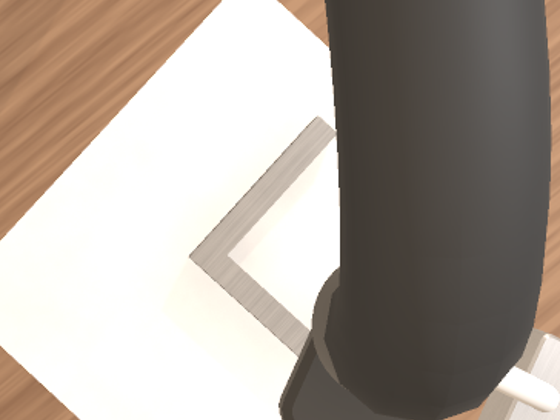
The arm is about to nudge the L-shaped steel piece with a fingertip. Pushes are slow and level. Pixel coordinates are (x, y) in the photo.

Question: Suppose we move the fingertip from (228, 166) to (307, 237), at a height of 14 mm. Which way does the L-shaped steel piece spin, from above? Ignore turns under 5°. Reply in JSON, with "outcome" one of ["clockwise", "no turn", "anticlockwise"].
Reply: {"outcome": "clockwise"}
